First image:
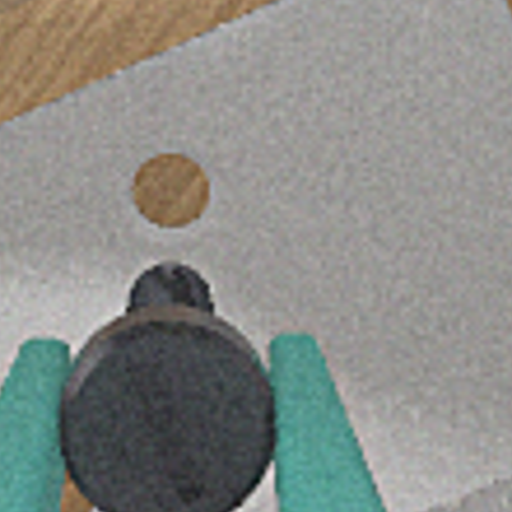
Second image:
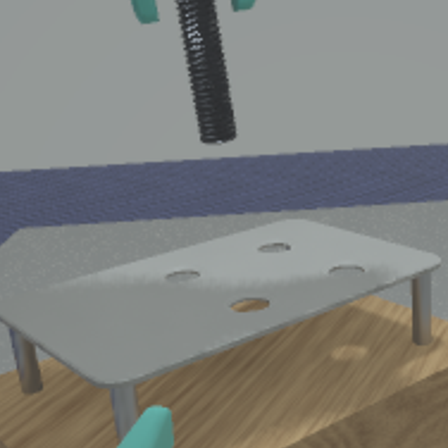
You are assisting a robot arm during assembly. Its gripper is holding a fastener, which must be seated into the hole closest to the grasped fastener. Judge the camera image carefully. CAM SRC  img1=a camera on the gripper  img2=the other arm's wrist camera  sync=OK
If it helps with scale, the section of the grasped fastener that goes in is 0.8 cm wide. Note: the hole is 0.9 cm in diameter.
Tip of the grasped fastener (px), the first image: [170, 303]
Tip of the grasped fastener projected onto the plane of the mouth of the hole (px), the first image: [197, 187]

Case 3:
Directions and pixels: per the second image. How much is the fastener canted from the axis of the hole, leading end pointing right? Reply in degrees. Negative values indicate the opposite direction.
3.4
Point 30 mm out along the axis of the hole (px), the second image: [236, 170]
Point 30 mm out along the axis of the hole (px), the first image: [144, 283]

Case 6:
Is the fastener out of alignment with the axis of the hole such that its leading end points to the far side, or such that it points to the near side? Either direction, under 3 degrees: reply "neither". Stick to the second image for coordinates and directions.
Far side

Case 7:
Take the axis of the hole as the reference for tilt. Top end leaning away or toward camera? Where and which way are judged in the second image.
toward
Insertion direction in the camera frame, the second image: [0.05, 0.93, 0.36]
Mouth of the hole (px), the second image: [249, 301]
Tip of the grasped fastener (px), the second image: [218, 138]
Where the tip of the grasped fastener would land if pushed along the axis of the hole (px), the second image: [236, 304]
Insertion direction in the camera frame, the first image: [0.06, -0.24, 0.97]
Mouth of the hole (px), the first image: [170, 193]

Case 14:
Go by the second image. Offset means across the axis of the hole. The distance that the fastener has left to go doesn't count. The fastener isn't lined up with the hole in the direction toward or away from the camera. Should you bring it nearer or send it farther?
Farther

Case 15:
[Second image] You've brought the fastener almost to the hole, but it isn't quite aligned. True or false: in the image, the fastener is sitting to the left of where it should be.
True

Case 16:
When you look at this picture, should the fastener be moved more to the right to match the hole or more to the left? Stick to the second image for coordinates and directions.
right
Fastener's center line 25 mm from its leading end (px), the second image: [197, 14]
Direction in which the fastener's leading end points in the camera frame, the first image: [-0.02, -0.12, 0.99]

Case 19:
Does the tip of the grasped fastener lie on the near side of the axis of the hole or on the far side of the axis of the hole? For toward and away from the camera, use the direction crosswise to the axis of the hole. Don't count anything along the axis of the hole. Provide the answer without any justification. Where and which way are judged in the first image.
Near side
